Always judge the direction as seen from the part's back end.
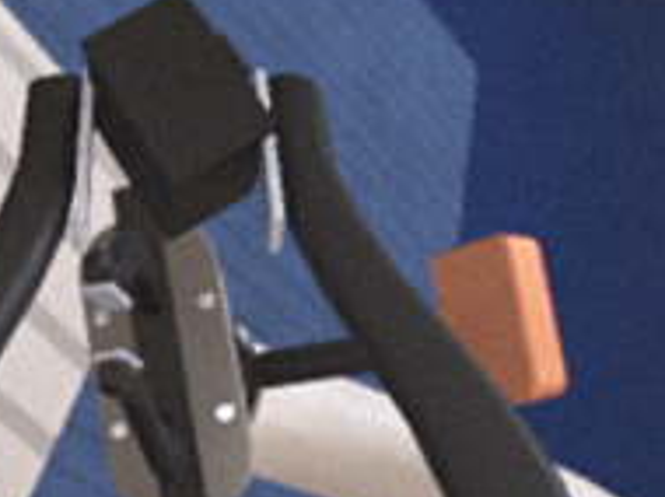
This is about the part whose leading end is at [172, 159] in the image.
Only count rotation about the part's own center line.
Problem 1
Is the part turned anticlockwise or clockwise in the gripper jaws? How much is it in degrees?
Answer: Anticlockwise, 32°
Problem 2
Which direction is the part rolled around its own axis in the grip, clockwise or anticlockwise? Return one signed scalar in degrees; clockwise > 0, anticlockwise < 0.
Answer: -32
